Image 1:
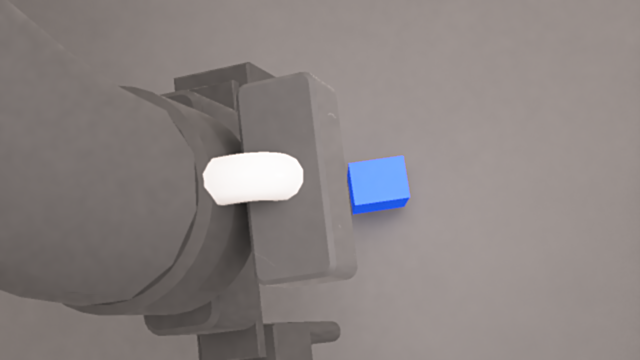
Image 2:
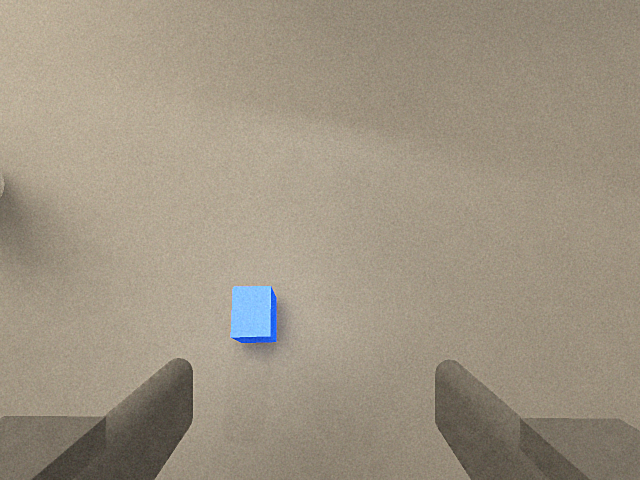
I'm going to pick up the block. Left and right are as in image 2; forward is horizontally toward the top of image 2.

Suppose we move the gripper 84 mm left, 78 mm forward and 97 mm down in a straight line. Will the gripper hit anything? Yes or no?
No
